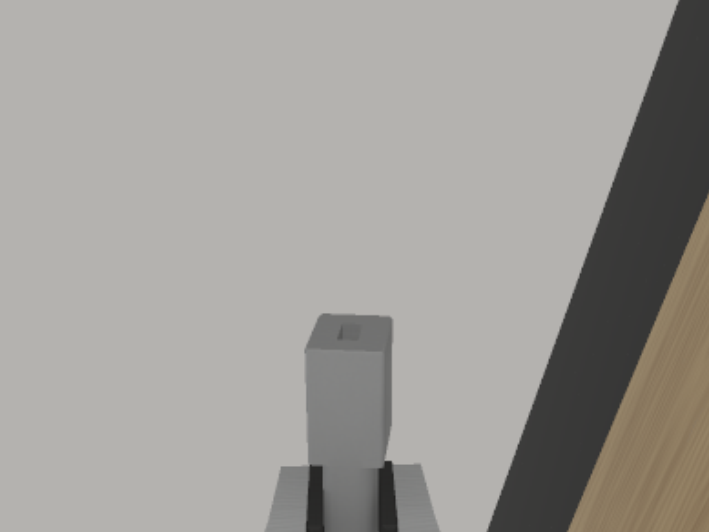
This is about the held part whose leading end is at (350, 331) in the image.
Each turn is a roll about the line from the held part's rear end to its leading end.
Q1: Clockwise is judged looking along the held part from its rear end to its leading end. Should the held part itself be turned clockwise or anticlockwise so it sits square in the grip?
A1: Clockwise
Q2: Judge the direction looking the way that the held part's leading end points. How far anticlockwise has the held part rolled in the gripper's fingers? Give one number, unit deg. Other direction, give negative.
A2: 7
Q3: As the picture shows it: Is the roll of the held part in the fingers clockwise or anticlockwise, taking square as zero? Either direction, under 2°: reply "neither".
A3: Clockwise
